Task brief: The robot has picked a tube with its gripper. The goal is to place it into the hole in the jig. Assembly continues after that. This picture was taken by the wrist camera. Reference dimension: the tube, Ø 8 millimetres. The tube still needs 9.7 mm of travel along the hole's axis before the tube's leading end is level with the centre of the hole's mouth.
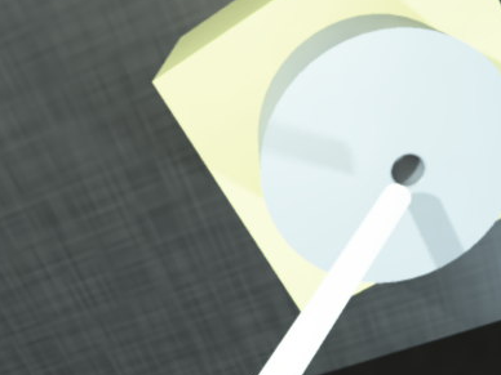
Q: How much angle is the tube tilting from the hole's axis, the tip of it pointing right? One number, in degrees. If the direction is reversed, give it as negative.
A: +28

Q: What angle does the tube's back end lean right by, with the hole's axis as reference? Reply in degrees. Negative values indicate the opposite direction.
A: -28

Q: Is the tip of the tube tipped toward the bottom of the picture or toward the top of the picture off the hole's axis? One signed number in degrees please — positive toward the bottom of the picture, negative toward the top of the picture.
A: -16

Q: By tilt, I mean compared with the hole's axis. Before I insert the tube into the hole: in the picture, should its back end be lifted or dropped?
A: Lifted

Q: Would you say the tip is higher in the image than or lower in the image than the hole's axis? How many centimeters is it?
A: lower, 0.46 cm

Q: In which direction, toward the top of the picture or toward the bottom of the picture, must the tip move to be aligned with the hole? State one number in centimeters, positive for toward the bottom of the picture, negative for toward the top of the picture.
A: -0.46
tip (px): [397, 196]
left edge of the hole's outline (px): [391, 170]
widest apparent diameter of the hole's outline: 35 px
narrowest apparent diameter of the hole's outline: 30 px
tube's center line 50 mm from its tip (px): [327, 303]
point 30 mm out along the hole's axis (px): [432, 204]
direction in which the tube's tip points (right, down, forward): [0.50, -0.64, 0.58]
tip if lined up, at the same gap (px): [415, 180]
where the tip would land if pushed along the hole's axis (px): [391, 185]
